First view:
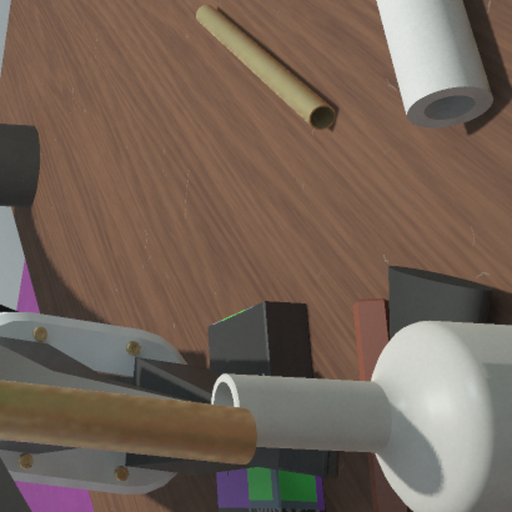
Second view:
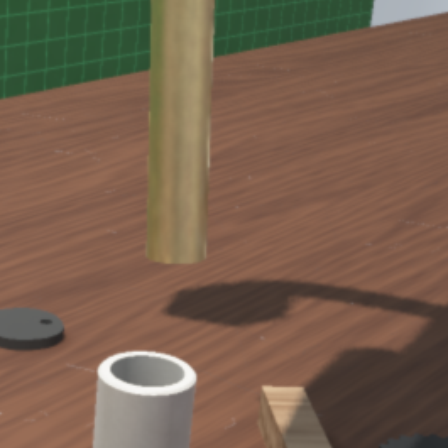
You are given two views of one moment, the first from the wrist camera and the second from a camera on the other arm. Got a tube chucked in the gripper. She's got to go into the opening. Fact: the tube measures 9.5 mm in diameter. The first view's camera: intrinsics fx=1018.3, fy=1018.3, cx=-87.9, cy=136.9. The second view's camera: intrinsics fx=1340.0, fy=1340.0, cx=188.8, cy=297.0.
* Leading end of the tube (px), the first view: (242, 436)
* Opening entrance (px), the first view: (223, 409)
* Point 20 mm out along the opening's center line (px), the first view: (125, 404)
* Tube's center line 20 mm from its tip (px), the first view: (133, 424)
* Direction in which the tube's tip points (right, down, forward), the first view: [0.97, 0.15, 0.16]
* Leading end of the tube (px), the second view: (176, 256)
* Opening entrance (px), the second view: (147, 370)
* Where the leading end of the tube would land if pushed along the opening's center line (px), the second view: (172, 300)
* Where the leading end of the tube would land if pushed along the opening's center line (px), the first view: (285, 438)
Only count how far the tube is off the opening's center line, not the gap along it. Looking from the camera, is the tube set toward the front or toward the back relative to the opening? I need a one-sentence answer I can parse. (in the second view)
It is set toward the back.
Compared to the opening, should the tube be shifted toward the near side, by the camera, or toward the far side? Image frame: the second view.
Toward the near side, 27.3 mm.
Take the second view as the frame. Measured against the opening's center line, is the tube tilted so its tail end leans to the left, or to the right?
Left
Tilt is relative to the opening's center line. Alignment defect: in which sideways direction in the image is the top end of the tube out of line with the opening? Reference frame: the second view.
Left
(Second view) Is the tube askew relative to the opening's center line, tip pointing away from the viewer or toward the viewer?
Toward
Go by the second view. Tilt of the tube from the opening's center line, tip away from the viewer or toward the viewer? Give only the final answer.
Toward
